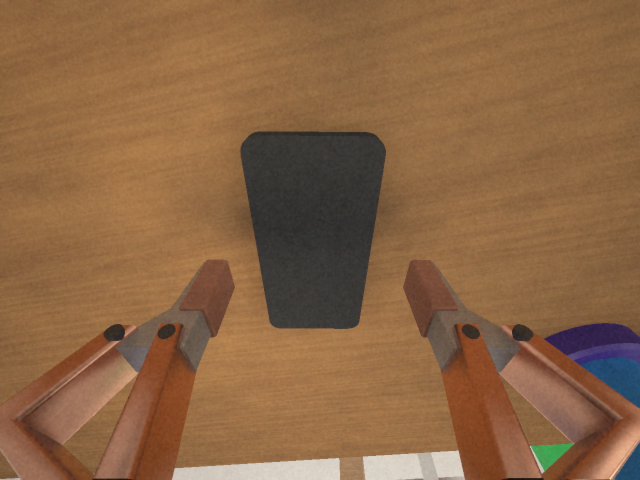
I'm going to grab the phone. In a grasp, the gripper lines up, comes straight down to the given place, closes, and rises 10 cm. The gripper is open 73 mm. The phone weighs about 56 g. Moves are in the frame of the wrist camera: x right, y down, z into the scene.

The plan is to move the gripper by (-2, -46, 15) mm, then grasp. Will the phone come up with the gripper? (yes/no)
yes
